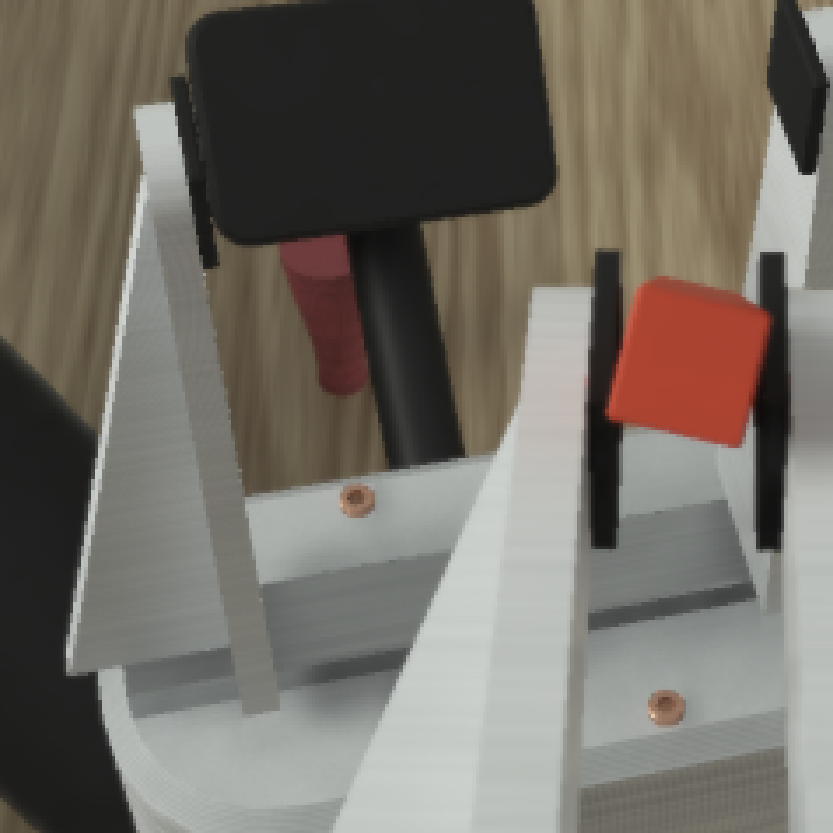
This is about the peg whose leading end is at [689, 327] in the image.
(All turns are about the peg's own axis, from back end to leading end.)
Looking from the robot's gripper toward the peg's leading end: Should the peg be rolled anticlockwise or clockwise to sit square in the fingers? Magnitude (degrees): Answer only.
12° anticlockwise
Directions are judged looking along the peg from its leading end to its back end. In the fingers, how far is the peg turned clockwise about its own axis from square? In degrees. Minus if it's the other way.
-12
